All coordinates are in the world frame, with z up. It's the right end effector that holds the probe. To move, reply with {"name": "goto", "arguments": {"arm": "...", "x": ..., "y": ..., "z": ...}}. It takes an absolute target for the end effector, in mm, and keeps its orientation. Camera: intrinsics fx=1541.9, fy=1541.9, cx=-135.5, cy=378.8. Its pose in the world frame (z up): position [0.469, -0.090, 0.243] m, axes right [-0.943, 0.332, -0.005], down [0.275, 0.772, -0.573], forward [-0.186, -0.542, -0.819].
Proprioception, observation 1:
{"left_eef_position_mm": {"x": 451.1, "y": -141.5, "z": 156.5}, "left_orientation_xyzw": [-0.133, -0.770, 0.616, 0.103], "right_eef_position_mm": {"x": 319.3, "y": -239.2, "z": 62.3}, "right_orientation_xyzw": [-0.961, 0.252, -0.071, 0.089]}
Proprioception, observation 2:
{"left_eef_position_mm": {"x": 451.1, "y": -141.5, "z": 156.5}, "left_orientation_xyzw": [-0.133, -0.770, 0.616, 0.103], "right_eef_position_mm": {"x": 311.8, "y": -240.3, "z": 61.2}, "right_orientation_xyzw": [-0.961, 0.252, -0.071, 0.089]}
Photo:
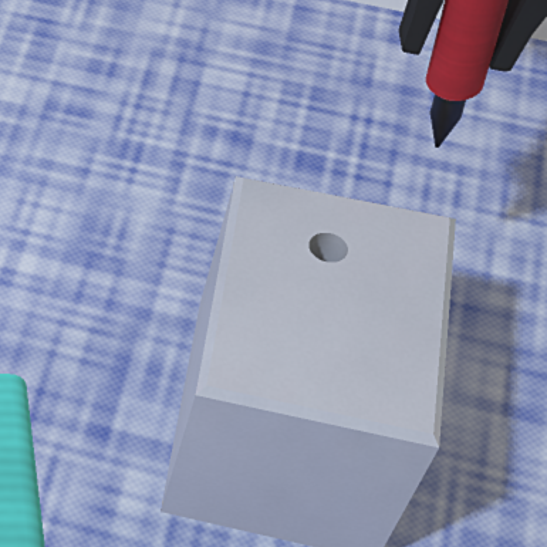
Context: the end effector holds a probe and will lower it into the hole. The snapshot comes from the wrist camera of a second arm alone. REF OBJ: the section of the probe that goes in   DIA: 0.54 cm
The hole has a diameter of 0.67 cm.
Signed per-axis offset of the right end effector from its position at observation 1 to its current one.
{"x": -7.5, "y": -1.1, "z": -1.1}
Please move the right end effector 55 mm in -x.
{"name": "goto", "arguments": {"arm": "right", "x": 256.8, "y": -240.3, "z": 61.2}}
